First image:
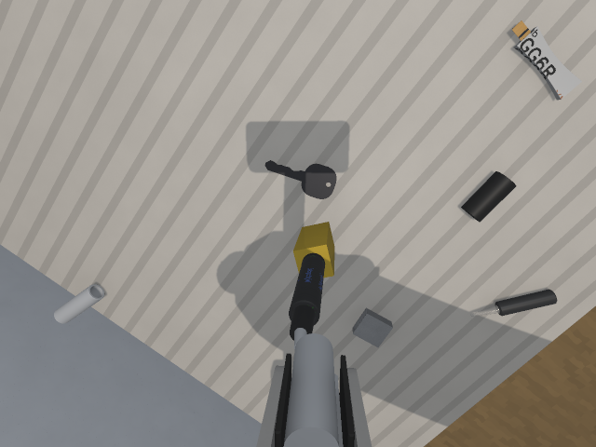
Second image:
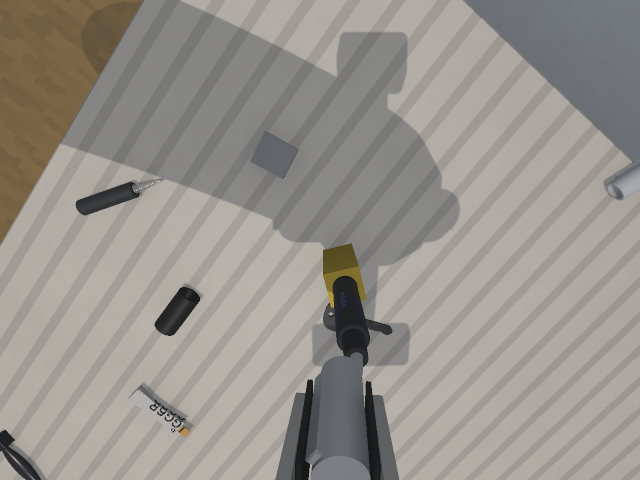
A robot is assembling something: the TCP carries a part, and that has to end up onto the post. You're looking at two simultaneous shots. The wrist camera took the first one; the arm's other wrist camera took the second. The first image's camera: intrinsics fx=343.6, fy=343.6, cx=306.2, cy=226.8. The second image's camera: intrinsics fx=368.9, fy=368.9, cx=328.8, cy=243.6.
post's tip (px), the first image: (298, 347)
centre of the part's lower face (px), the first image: (314, 349)
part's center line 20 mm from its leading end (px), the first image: (313, 384)
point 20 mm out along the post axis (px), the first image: (291, 382)
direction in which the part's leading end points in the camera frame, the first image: [0.04, -0.26, 0.97]
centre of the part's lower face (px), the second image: (341, 373)
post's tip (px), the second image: (358, 373)
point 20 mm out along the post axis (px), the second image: (364, 408)
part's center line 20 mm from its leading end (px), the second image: (341, 410)
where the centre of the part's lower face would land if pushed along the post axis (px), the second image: (341, 372)
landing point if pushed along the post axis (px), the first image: (314, 349)
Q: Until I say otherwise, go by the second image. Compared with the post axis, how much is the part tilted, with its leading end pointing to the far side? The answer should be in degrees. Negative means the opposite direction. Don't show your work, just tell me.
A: -1
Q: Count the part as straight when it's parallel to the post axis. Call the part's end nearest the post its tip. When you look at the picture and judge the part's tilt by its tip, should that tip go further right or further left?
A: The tip should go further left.
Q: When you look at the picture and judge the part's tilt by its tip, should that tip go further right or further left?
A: The tip should go further left.
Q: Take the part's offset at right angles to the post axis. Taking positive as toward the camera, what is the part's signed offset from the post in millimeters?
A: +1.1 mm
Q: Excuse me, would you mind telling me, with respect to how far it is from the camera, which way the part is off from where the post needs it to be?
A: Too near the camera
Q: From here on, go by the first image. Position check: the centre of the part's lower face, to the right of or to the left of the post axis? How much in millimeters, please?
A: right, 6.6 mm
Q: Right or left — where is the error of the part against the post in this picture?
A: Right
